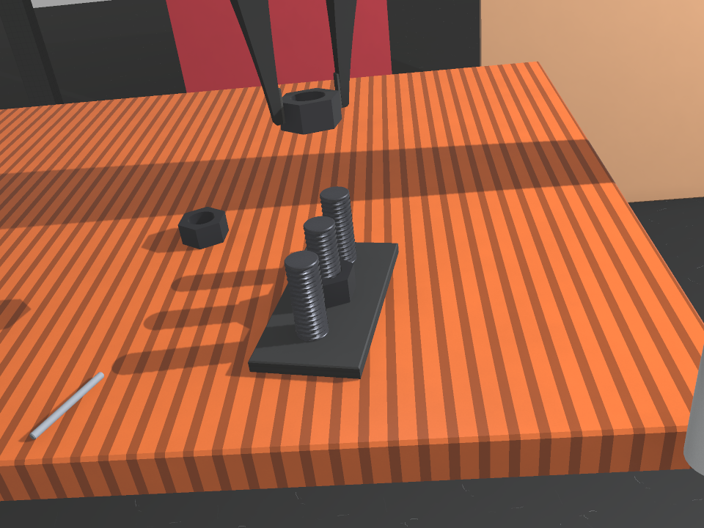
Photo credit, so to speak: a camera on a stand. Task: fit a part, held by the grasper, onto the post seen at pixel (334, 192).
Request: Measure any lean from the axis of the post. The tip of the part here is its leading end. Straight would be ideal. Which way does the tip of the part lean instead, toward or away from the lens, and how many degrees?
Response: Toward the lens, 5°

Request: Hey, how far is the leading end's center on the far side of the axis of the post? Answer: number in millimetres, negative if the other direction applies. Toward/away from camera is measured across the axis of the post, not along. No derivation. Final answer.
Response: -19

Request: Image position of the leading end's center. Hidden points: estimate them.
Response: (311, 124)

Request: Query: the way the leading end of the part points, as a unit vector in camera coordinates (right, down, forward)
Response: [0.10, 0.88, 0.46]

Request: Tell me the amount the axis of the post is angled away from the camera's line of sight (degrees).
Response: 64
